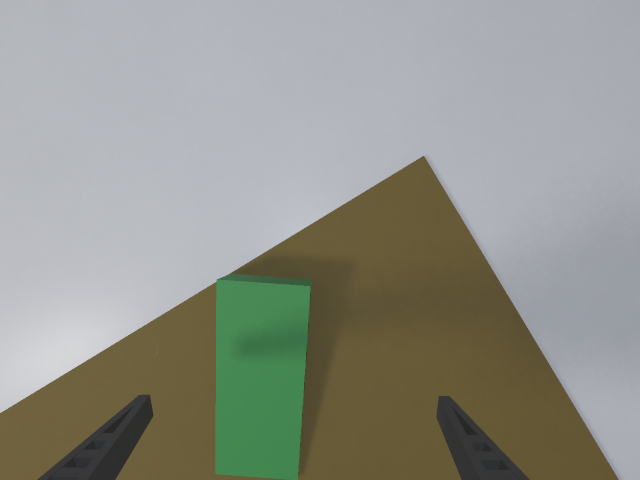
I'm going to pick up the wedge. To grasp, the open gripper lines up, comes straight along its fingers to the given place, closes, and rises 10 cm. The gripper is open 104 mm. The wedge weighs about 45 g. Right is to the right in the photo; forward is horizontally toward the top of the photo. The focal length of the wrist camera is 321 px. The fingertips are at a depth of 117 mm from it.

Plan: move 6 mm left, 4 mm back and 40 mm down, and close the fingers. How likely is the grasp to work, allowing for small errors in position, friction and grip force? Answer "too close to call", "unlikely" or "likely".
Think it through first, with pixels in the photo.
Open fingertips: (182, 369) and (395, 370)
Their height above the table: 4 mm
Way in: clear.
The fingers overlap it by 10 mm from their tips.
Width at the pads: 40 mm
Once gripped, the pads press on it head-on.
Weight: about 45 g
Center of mass: (263, 355)
The pads can hold that.
Answer: likely
